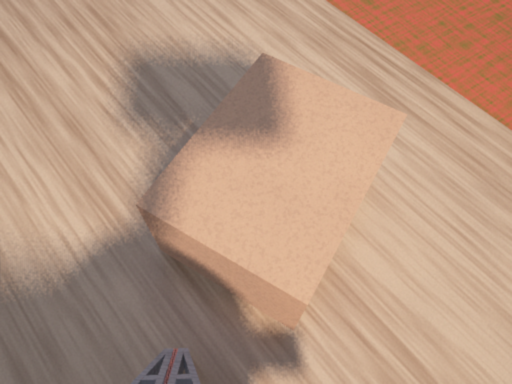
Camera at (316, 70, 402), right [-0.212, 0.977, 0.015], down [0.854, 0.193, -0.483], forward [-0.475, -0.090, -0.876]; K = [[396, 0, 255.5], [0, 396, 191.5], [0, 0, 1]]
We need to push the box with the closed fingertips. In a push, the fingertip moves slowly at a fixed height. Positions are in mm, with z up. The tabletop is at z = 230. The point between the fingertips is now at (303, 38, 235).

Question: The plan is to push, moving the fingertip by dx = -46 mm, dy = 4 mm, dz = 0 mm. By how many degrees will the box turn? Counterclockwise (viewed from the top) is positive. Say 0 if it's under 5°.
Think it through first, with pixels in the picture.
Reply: The push goes from (176, 355) to (217, 248).
In the picture, it goes mostly up.
The center of mass is at (277, 185). Projected to the push's height, it's at (275, 205).
The push's line passes left of the center of mass.
Pushing up, left of the center of mass, turns it clockwise.
Answer: -6
